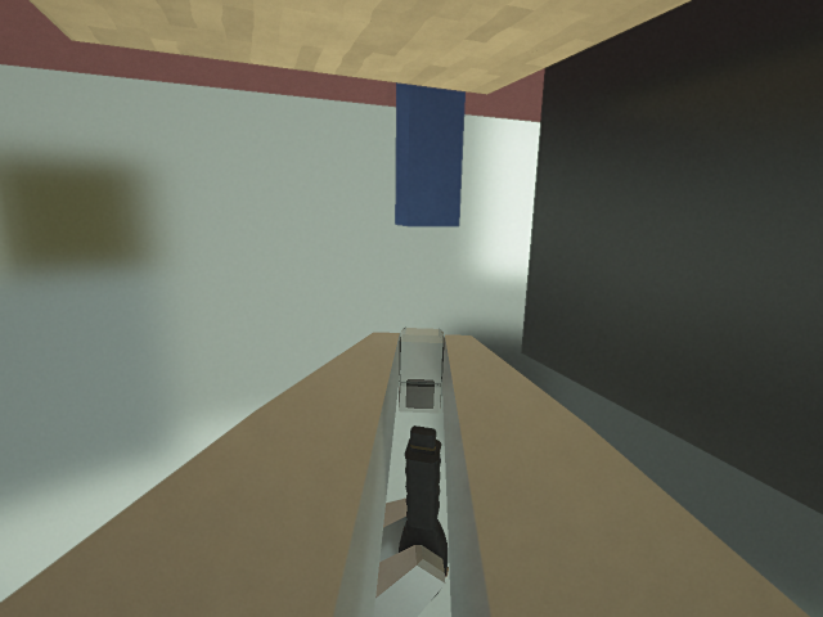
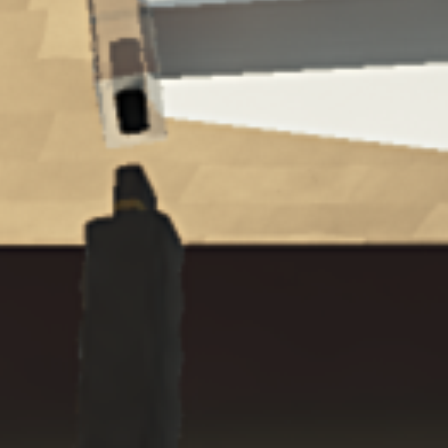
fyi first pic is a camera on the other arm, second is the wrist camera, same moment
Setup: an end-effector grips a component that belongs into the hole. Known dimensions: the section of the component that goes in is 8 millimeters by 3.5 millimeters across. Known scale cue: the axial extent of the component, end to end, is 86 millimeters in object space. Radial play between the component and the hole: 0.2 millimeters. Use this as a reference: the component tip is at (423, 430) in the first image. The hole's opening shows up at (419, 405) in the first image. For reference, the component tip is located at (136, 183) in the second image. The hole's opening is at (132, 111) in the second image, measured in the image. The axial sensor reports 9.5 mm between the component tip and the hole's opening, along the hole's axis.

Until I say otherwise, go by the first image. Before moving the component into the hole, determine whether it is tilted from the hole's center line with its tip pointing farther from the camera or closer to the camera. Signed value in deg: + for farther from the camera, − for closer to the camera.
-6

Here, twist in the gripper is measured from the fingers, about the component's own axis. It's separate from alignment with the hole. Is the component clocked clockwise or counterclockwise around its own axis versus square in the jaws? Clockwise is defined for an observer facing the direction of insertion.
counterclockwise

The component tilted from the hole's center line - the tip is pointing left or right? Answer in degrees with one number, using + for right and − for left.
-2

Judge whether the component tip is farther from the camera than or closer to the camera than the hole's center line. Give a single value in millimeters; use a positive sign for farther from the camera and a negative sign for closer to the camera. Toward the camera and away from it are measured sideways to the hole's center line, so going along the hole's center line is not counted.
0

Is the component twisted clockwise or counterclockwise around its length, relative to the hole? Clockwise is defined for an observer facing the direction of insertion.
counterclockwise

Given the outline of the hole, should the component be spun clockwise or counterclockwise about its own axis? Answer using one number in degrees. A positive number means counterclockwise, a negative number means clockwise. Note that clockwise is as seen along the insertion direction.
-11
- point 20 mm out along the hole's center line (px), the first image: (417, 459)
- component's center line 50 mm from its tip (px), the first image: (423, 535)
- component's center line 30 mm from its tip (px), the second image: (128, 415)
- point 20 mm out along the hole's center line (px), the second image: (146, 250)
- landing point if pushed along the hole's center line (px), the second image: (129, 119)
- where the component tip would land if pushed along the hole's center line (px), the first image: (424, 404)
